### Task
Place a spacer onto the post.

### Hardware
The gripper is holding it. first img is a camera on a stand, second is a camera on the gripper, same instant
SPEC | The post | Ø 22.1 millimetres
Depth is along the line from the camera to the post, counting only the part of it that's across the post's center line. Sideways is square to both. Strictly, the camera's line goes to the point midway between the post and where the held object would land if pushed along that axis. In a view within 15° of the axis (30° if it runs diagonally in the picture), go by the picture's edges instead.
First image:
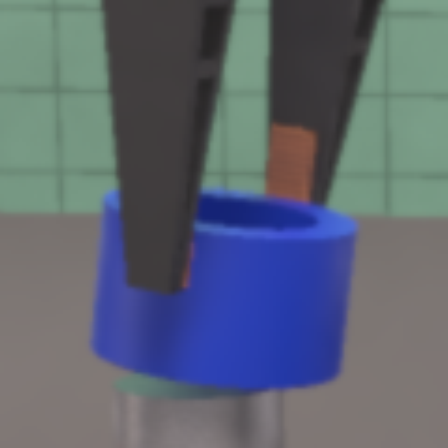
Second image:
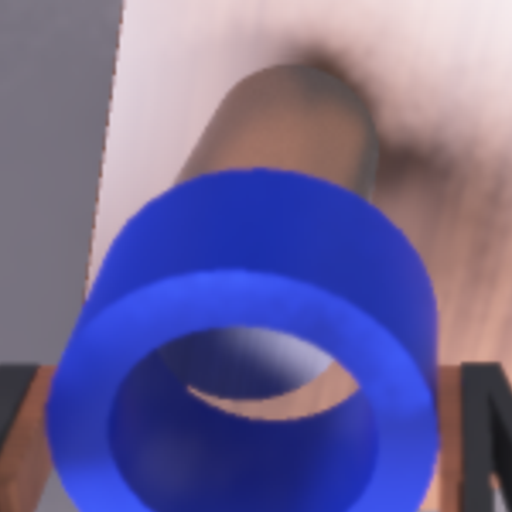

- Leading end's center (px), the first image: [216, 358]
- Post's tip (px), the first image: [198, 383]
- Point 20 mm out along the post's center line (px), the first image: [195, 232]
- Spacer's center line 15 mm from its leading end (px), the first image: [228, 248]
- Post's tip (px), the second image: [239, 300]
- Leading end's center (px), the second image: [268, 322]
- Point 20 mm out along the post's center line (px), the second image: [206, 389]
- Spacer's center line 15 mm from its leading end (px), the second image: [250, 409]
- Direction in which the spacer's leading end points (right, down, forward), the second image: [-0.04, -0.52, 0.85]
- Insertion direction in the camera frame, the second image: [-0.04, -0.41, 0.91]
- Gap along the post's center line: 2.8 mm
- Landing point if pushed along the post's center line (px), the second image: [271, 311]
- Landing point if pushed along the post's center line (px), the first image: [217, 379]
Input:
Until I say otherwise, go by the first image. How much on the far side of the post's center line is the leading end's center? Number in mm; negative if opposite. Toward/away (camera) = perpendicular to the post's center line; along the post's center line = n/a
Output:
+2.3
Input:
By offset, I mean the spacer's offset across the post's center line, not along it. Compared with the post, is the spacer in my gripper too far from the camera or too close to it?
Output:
It's too far from the camera.
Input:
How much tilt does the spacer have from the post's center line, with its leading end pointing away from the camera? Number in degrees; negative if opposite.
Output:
+2.7
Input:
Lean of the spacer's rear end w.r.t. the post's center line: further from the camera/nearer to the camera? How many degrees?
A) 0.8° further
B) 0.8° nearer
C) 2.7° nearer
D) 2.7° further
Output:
C
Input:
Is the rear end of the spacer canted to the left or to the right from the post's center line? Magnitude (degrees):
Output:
Right, 6.7°
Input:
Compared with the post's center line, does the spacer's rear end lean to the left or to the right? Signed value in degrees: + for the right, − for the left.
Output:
+6.7
